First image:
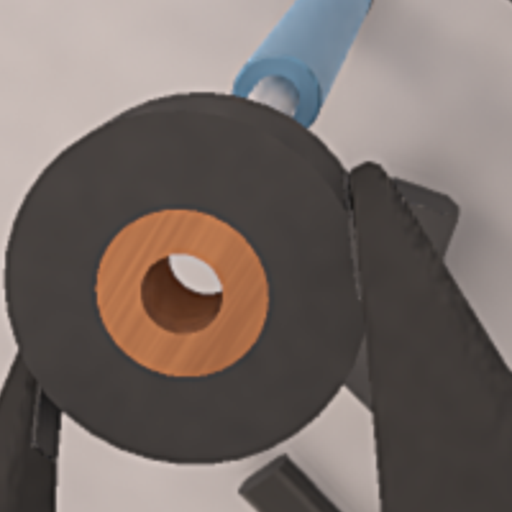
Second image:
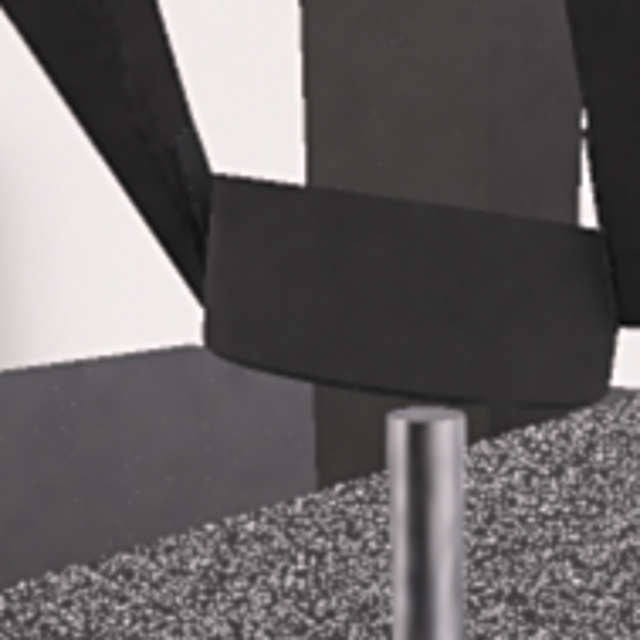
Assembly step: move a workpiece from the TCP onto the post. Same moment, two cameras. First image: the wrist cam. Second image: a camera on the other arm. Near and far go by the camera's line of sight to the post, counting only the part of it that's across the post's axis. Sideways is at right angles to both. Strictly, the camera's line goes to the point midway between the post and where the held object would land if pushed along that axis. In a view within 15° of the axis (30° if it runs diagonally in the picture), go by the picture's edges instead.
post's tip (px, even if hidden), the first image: (200, 218)
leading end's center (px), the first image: (206, 257)
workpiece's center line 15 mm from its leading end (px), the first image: (183, 291)
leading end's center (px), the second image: (408, 371)
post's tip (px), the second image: (426, 414)
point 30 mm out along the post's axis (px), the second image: (422, 107)
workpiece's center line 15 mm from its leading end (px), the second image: (426, 217)
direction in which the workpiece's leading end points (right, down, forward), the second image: [-0.14, 0.96, 0.24]
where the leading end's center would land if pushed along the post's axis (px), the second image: (409, 420)
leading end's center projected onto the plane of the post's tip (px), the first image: (214, 242)
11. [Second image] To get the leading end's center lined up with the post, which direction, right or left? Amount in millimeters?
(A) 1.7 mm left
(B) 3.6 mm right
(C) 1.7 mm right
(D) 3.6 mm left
C
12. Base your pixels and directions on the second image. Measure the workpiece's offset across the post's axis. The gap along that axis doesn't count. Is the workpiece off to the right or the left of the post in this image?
The left
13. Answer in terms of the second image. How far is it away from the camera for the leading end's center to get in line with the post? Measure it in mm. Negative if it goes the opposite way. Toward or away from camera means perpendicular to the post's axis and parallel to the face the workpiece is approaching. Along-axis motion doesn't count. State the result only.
3.2
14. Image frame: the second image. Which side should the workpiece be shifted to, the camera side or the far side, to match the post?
The far side, 3.2 mm.
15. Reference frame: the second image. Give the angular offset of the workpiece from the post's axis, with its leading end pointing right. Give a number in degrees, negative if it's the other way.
-8
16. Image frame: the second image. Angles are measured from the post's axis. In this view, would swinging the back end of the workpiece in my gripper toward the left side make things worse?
No
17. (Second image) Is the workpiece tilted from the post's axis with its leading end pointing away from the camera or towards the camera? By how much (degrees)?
towards, 1 deg
